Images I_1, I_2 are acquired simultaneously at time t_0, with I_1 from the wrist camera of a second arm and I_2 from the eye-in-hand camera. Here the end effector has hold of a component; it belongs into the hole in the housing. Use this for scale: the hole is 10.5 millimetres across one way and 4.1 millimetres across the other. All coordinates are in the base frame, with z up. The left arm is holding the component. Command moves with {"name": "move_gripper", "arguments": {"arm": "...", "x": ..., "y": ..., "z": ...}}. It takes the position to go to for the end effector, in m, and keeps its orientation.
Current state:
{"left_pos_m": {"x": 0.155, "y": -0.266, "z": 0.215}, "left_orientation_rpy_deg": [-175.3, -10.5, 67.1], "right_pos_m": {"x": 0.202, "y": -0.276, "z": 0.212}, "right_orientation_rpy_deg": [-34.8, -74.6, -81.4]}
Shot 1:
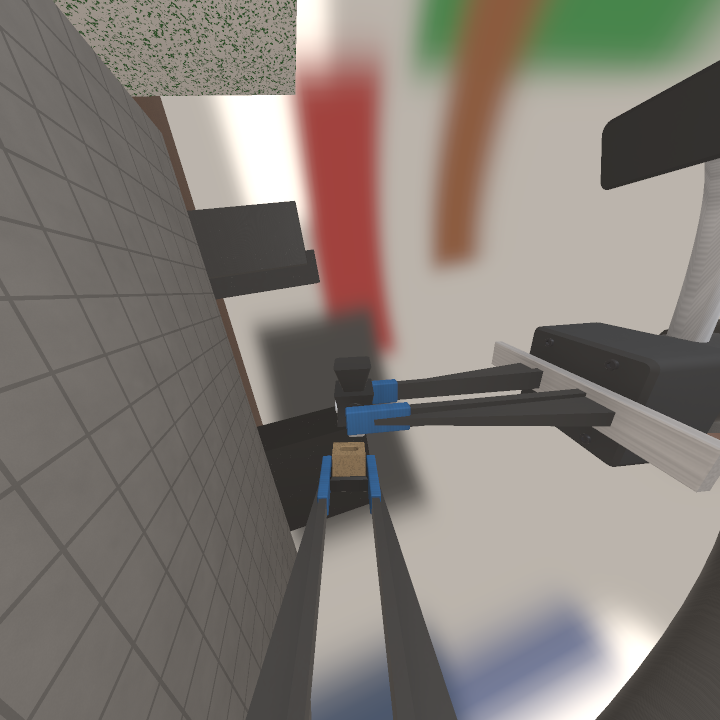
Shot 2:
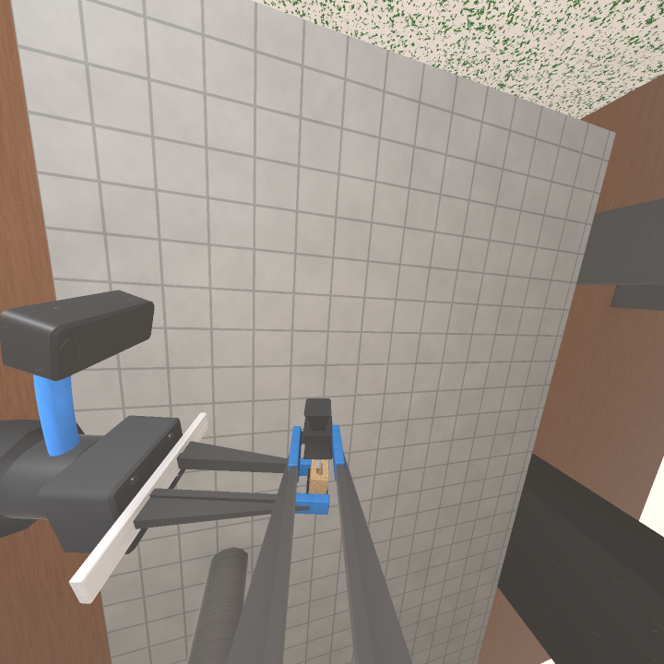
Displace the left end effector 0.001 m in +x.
{"name": "move_gripper", "arguments": {"arm": "left", "x": 0.156, "y": -0.266, "z": 0.215}}
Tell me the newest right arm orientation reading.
[-34.8, -74.6, -81.4]
